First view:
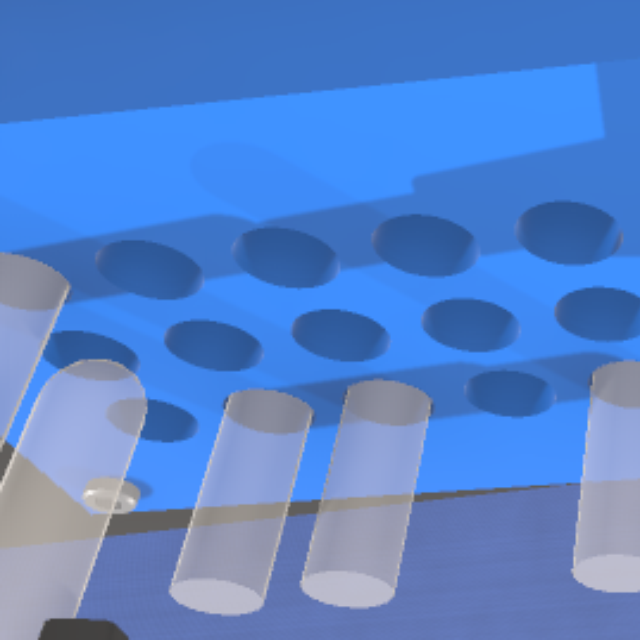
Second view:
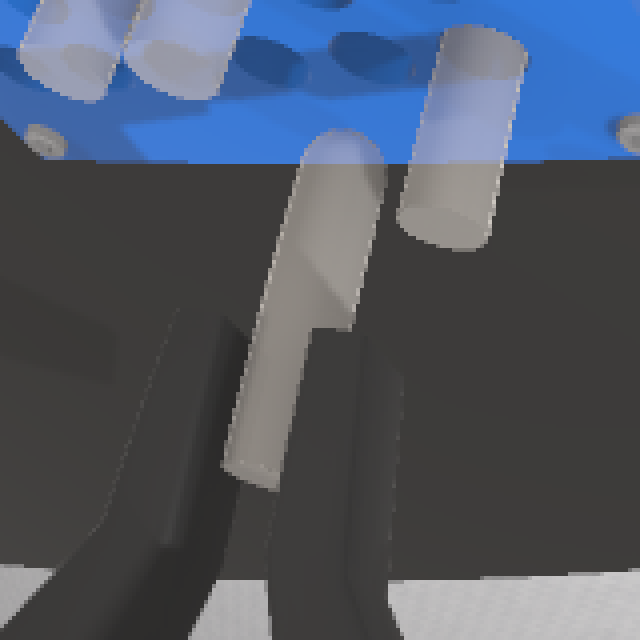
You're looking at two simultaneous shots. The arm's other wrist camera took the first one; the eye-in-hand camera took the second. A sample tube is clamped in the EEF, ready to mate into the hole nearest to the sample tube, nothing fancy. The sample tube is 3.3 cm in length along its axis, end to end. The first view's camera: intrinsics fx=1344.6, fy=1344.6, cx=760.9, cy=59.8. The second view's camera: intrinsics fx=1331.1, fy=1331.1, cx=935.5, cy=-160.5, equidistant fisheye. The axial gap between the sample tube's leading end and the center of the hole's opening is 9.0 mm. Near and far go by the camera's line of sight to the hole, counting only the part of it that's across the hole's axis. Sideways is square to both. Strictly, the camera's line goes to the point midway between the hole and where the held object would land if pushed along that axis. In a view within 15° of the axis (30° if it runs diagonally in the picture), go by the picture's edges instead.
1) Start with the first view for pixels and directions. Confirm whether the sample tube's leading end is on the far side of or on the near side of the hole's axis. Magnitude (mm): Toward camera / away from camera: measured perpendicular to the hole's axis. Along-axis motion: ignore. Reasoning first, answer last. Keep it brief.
The first view: tip at x=107, y=366, hole at x=150, y=270
The second view: tip at x=353, y=136, hole at x=372, y=58
Let g be the gap along the axis, d the offset away from the first view's camera, and s the offset to the right in the first view
s ≈ -0.4 mm
In the first view it looks 8.2 mm out along the axis: 0.86 g + 0.51 d = 8.2
In the second view it looks 7.4 mm out along the axis: 0.87 g - 0.5 d = 7.4
Solving: g = 9.0 mm, d = 0.9 mm
Answer: 0.9 mm to the far side
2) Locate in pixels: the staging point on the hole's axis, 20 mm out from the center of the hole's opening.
x=65, y=492
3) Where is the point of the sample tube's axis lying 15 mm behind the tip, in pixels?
x=38, y=547
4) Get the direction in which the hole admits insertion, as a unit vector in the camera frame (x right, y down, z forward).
[0.01, -0.73, 0.69]
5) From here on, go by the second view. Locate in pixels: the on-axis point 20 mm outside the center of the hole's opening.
x=319, y=244
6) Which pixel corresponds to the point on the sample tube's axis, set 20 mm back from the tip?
x=301, y=335
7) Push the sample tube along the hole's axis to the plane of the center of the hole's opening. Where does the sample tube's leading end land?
x=377, y=55
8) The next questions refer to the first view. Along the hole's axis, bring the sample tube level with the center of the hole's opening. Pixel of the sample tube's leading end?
x=143, y=274
